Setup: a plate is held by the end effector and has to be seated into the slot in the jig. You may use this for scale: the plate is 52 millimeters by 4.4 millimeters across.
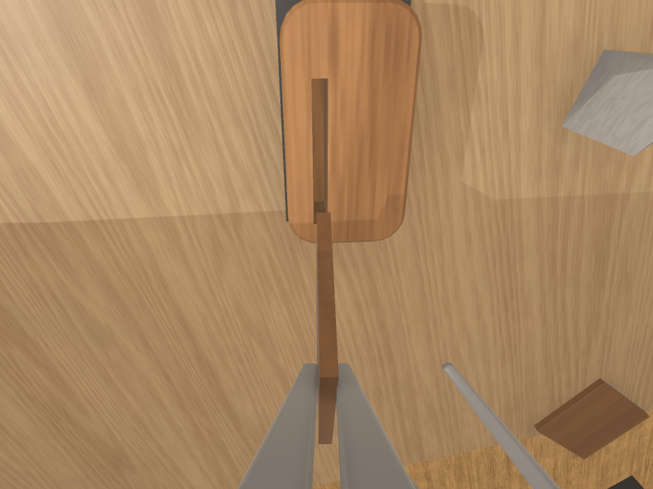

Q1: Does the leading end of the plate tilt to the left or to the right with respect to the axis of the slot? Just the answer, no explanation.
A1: Right

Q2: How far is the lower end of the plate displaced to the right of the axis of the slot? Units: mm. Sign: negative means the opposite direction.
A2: -5.1

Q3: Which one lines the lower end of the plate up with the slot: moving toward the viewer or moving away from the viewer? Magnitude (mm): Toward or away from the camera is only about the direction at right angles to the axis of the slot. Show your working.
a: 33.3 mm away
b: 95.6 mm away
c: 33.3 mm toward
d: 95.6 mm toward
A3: Leading end at [322, 263], slot at [320, 157]
Gap along the axis ≈ 17.4 mm
Pushed straight in, it lands at [319, 240]
Its miss has a component of 81.6 px away from the viewer
Scale that way ≈ 2.45 px/mm
Offset = 81.6 / 2.45 = 33.3 mm
Answer: c

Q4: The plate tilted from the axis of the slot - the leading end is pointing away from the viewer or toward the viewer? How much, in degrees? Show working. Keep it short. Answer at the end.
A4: Leading end at [322, 263]
50 mm back along its center line: [326, 401]
If it were straight, that would be at [335, 363]
The difference has a component of 44.5 px away from the viewer
At about 2.64 px/mm, that's 44.5 / 2.64 = 16.9 mm
Its rear end leans asin(16.9 / 50) = 20° that way, so its leading end points toward the viewer
Answer: 20 degrees toward

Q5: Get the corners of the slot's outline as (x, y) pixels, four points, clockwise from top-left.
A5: [311, 78], [328, 78], [327, 223], [313, 224]

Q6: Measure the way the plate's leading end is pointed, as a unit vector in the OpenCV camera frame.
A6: [-0.03, -0.76, 0.65]
